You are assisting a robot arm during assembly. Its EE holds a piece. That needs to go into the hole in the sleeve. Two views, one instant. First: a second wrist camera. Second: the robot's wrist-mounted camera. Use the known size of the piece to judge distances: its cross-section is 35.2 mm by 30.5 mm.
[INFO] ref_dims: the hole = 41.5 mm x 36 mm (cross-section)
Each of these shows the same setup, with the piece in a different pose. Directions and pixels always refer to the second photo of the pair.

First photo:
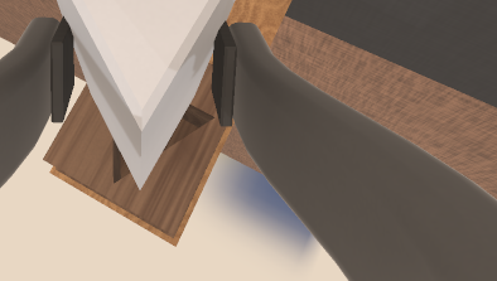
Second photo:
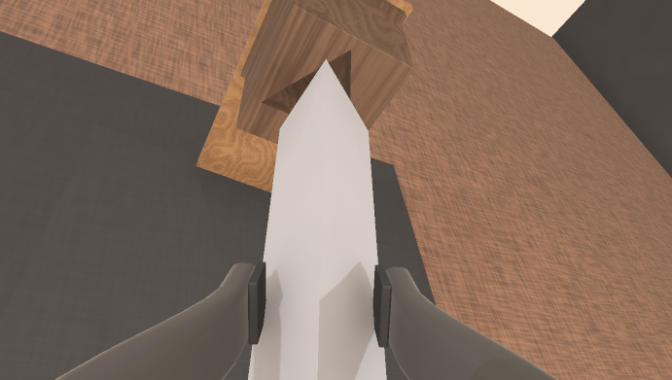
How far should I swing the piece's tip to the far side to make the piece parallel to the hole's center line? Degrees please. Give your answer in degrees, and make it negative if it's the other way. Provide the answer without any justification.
+2
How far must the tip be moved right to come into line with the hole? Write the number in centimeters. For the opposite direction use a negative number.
-0.16
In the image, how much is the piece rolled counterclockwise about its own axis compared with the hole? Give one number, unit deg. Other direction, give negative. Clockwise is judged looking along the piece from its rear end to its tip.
+27
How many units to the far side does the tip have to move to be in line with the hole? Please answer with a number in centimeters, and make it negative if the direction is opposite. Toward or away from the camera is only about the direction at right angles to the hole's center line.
+0.32
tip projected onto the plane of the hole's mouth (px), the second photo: [324, 92]
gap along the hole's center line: 0.94 cm

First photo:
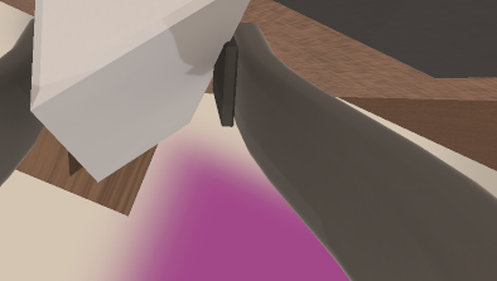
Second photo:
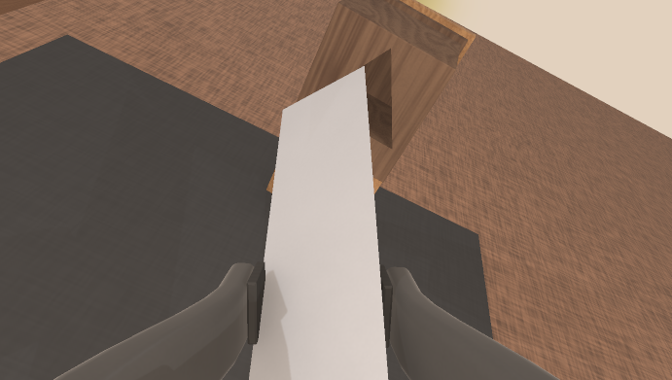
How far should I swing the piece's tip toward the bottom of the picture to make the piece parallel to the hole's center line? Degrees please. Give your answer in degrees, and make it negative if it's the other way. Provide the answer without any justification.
+15
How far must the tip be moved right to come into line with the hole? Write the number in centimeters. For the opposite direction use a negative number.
+0.68
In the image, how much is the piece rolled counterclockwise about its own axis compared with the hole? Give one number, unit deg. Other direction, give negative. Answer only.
-6
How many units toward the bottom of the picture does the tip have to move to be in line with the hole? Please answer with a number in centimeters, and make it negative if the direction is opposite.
+0.31
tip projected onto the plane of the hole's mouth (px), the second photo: [346, 92]
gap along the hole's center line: 1.70 cm

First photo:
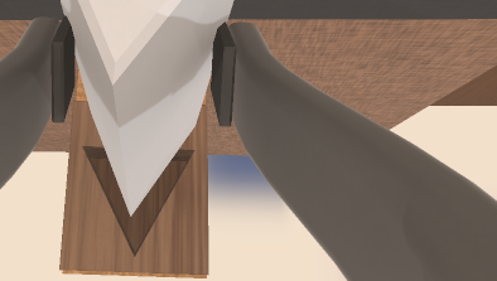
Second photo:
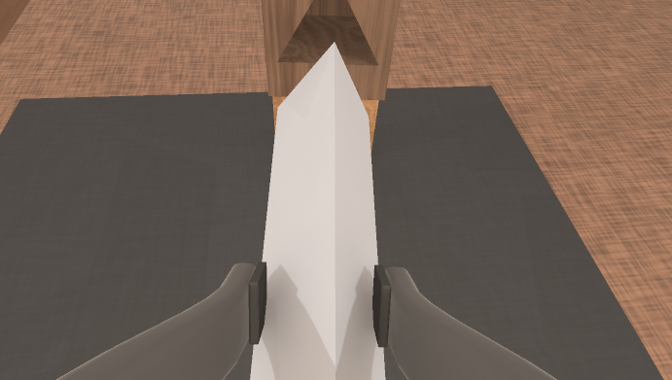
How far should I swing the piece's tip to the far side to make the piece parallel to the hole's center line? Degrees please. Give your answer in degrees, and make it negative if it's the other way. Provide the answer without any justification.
+6
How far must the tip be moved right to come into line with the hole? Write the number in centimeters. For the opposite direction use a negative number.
+0.05
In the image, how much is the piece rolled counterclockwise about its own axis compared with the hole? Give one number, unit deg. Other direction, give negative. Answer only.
-5
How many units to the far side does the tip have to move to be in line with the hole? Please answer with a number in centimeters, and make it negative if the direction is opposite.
-0.83
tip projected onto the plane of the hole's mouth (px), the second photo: [327, 55]
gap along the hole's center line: 2.34 cm

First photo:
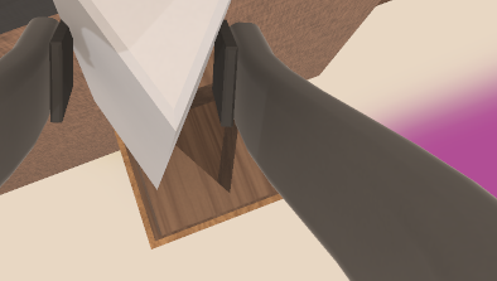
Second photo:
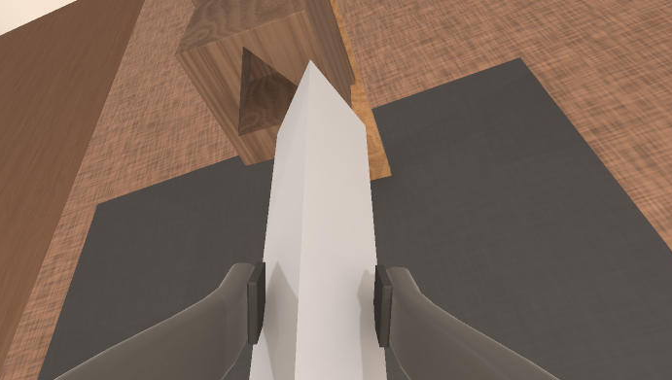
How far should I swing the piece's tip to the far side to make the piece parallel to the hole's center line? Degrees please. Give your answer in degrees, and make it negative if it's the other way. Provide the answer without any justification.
0
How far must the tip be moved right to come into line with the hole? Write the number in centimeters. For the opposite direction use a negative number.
-1.83
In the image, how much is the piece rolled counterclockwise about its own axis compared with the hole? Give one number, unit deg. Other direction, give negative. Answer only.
-12
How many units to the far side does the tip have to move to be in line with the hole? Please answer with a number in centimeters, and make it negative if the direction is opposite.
+0.43
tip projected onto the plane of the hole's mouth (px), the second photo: [318, 96]
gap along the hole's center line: 0.64 cm
